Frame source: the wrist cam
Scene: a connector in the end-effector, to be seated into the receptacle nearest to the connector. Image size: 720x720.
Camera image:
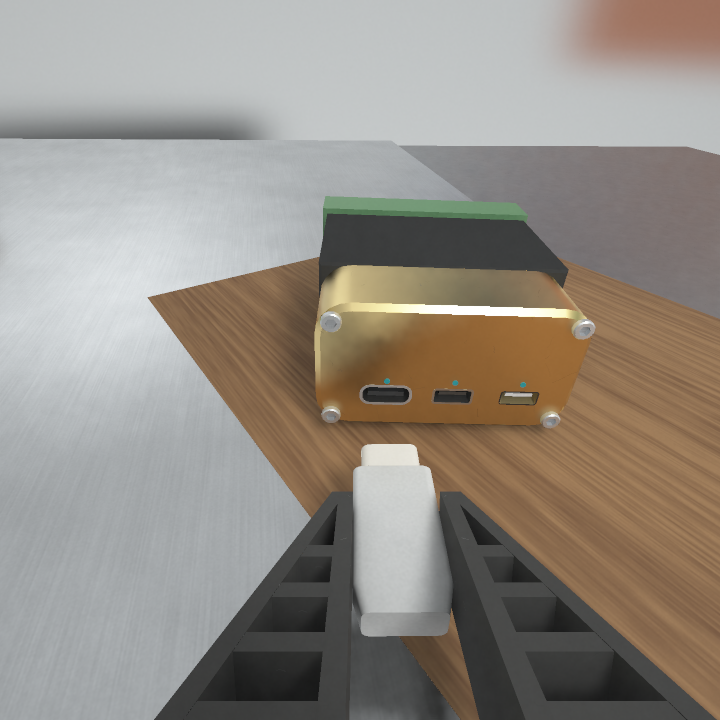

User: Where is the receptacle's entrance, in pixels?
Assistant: (385, 394)
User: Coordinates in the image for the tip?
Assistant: (388, 451)
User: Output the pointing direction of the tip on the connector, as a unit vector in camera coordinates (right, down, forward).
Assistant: [-0.01, -0.51, 0.86]
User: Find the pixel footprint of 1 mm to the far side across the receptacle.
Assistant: 2.2
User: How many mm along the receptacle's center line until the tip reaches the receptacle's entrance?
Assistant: 32.7 mm
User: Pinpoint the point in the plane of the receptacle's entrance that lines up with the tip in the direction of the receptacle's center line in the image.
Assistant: (383, 381)
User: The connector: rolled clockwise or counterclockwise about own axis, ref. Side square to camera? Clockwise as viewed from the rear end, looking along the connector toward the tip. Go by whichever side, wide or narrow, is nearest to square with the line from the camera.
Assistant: Clockwise
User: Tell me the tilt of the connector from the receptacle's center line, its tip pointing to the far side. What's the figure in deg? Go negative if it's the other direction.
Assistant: 4
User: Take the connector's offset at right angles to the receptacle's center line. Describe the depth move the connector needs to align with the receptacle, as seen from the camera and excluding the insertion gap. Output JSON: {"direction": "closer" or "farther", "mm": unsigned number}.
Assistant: {"direction": "farther", "mm": 6.1}
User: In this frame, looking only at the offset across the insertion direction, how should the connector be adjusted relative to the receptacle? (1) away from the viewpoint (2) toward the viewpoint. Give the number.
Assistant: 1
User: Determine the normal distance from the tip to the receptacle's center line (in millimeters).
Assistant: 6.1 mm
